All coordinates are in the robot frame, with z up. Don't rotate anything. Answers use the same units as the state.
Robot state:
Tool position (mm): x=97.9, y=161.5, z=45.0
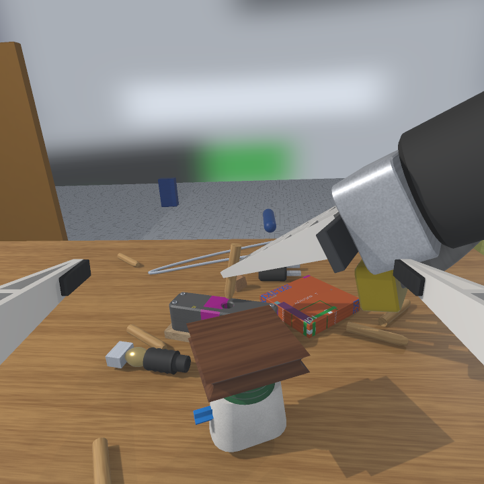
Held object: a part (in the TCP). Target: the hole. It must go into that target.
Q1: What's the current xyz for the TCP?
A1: x=97.9, y=161.5, z=45.0
